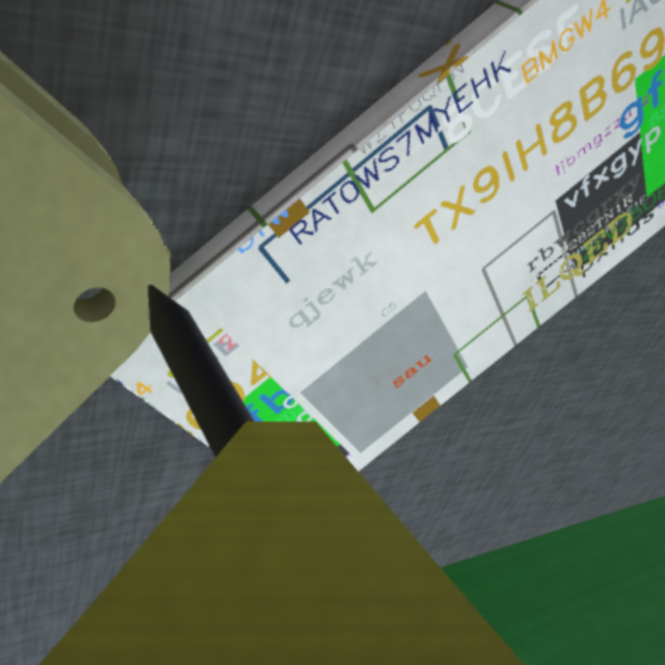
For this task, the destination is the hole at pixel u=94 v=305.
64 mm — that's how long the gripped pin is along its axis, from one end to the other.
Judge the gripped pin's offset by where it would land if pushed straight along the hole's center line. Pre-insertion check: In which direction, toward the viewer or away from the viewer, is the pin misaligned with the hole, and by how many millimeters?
Toward the viewer, 6.8 mm

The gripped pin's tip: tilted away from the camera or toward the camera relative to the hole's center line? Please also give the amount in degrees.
toward, 1 degree

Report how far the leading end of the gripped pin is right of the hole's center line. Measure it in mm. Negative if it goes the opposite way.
7.7

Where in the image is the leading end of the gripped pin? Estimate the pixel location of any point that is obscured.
[150, 286]

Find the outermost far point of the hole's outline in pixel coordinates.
[102, 319]

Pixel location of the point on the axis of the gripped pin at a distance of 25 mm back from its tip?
[225, 421]

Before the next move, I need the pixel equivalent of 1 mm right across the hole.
7.1

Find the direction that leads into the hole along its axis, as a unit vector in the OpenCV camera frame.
[-0.44, -0.59, 0.68]

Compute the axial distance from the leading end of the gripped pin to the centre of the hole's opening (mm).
10.3 mm

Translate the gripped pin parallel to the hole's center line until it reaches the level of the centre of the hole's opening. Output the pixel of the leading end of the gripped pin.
[127, 246]

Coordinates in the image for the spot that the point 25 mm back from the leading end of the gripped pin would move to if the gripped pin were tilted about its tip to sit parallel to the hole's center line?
[225, 418]
